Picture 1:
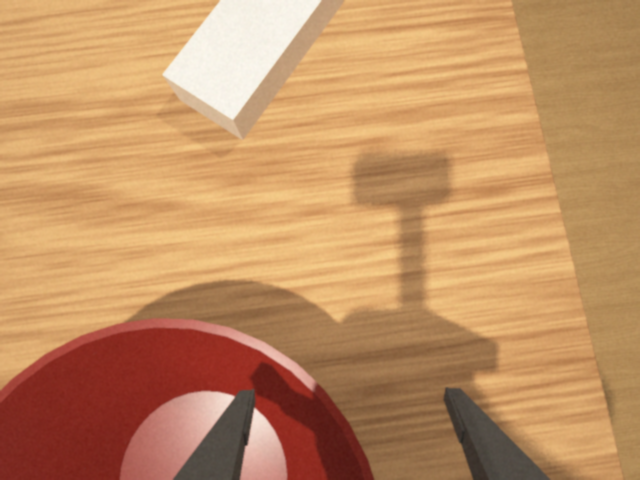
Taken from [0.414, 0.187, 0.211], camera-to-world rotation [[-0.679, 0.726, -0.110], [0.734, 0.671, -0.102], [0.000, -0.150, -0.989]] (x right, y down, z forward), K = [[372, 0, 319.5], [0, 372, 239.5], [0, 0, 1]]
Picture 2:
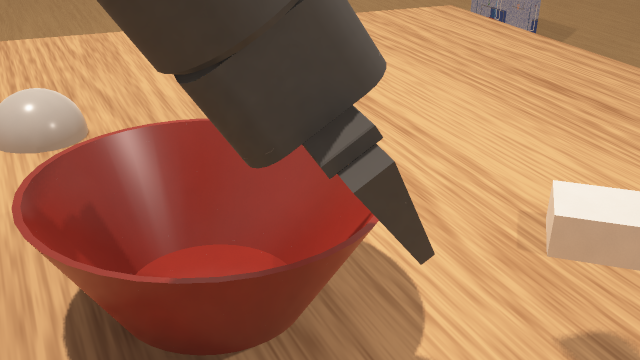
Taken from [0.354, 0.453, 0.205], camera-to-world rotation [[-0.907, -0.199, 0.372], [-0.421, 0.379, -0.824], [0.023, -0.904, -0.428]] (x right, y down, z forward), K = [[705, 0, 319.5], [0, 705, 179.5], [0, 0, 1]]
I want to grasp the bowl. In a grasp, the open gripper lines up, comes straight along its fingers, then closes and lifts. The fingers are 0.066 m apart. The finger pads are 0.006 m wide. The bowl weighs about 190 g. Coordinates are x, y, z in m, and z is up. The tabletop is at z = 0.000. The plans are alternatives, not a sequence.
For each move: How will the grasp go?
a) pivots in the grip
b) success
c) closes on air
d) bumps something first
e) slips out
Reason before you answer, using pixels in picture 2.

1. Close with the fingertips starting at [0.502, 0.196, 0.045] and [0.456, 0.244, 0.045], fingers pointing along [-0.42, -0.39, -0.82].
Open fingertips: [258, 217] and [298, 294]
Their height above the table: 0.045 m
Way in: a finger hits the bowl at [264, 271].
Answer: d

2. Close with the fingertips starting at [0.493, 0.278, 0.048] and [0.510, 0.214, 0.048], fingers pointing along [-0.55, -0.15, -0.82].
Open fingertips: [171, 306] and [223, 222]
Their height above the table: 0.048 m
Way in: a finger hits the bowl at [131, 274].
Answer: d
